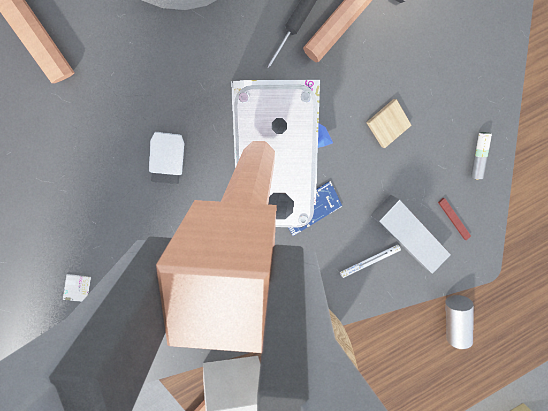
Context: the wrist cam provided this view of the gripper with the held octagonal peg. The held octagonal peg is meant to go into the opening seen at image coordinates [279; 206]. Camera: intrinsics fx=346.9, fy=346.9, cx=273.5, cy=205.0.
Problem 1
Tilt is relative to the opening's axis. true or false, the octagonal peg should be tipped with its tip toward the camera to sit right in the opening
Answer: false
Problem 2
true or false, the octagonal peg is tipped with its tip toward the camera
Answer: true
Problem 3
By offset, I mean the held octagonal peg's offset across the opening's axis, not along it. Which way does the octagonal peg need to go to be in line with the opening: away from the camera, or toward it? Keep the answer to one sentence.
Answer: It needs to go away from the camera.
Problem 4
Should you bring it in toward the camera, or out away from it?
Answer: Out away from it
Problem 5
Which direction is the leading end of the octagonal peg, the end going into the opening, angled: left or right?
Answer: left
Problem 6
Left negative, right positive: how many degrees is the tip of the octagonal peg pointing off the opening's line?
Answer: -4°
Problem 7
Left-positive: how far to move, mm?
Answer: -18 mm
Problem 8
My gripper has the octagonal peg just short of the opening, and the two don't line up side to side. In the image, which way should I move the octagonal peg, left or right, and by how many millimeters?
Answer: Right, 18 mm
